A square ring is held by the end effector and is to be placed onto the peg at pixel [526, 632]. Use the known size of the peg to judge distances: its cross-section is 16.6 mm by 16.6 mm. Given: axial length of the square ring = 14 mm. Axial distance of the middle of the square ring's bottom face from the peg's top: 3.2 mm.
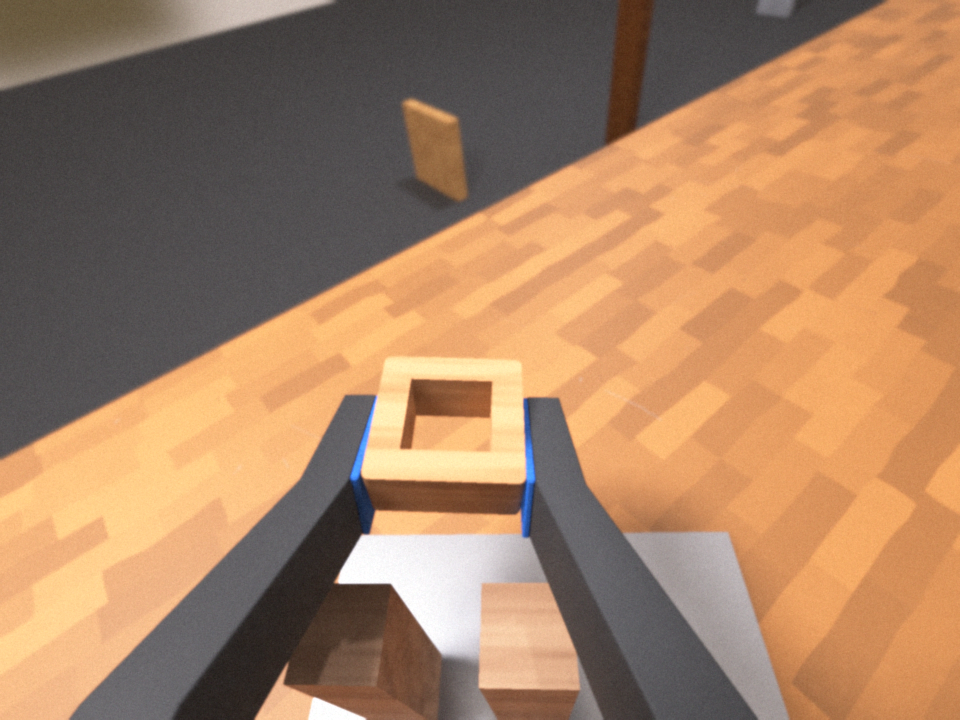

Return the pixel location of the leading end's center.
(450,449)
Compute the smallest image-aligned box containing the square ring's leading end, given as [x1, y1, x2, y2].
[371, 393, 520, 516]
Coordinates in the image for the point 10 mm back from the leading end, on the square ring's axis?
(449,423)
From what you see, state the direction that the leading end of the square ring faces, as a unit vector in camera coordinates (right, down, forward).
[-0.02, 0.67, 0.74]
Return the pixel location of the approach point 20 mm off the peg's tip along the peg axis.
(524,598)
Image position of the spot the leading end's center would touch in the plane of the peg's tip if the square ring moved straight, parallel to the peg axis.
(452,456)
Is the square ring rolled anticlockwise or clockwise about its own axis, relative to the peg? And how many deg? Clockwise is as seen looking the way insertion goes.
0°
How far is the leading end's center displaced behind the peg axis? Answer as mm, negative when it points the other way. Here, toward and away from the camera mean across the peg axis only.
38.5
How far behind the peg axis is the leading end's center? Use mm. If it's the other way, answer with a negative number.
38.5
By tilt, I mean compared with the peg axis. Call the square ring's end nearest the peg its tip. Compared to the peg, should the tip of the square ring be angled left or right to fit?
Right.
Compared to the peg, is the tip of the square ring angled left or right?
Left.
